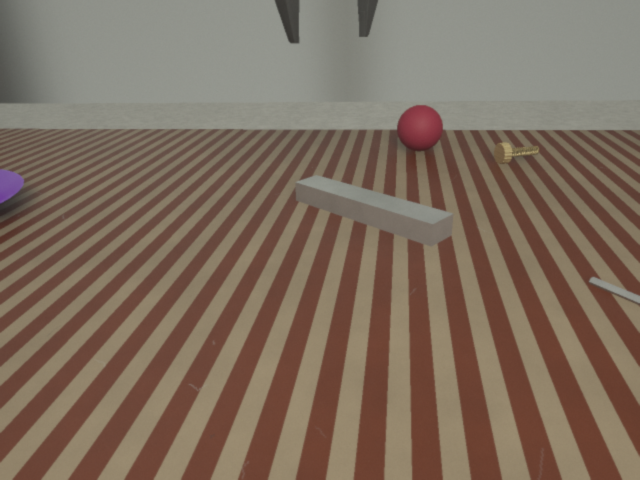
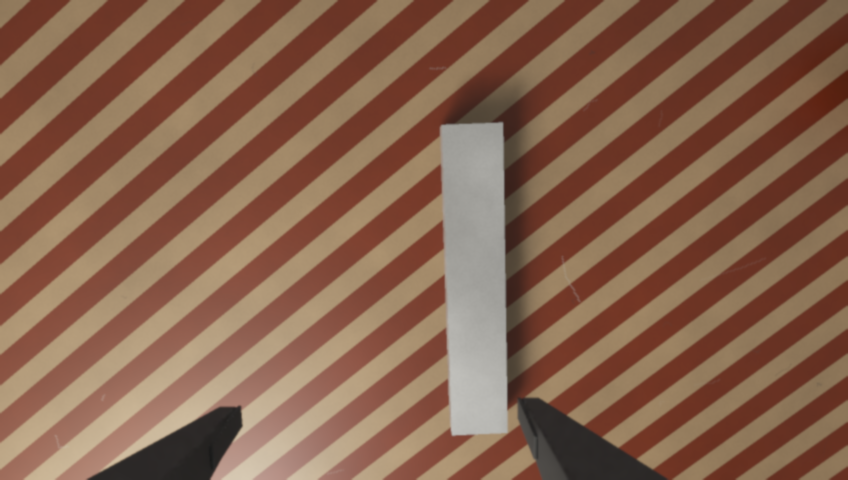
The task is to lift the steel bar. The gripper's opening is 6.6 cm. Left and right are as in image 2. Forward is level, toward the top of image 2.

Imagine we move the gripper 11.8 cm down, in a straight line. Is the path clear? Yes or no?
Yes

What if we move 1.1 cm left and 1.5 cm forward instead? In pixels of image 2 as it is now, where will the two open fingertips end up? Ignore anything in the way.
(193, 358) and (474, 350)

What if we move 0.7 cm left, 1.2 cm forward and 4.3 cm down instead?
(262, 314) and (469, 308)

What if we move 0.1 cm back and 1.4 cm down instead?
(261, 392) and (508, 384)

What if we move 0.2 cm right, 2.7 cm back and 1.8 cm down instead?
(276, 474) and (511, 467)

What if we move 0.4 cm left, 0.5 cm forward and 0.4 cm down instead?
(229, 390) and (498, 382)
